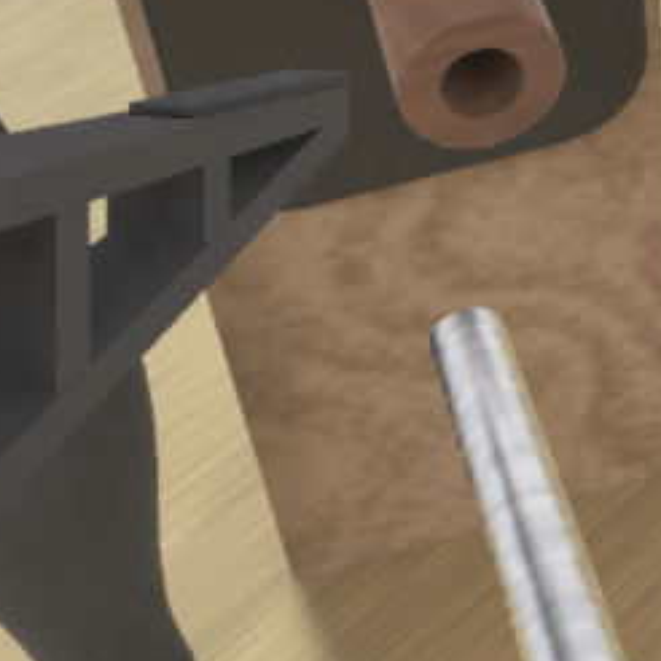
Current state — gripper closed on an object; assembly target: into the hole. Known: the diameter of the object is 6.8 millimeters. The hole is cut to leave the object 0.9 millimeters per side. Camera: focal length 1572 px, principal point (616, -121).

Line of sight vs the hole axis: 40 deg

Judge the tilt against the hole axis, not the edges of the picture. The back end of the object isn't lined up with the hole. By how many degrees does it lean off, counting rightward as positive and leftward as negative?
+2°

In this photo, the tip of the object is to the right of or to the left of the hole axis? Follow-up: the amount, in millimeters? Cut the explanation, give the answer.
Left, 8.4 mm
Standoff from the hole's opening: 26.0 mm
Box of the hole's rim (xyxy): [439, 48, 525, 117]

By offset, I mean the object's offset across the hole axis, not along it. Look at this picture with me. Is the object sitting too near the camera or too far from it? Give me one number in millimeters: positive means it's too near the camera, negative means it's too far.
-4.9 mm

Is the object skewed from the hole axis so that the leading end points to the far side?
Yes

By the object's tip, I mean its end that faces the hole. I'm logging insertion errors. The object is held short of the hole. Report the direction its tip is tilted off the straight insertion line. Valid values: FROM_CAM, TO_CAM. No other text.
FROM_CAM
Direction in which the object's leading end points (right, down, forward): [-0.31, -0.45, 0.84]
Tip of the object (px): (467, 338)
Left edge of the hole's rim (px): (441, 97)
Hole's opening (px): (482, 83)
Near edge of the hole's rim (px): (473, 51)
